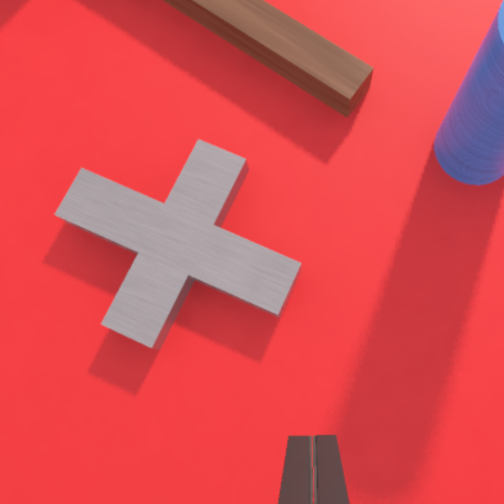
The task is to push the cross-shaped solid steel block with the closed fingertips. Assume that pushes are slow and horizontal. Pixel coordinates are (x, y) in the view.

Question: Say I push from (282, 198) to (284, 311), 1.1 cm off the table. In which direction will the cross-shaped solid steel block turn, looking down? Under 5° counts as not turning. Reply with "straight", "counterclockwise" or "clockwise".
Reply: clockwise

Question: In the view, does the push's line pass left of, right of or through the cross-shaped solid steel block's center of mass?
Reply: Right of it

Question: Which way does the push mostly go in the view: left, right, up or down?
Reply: down
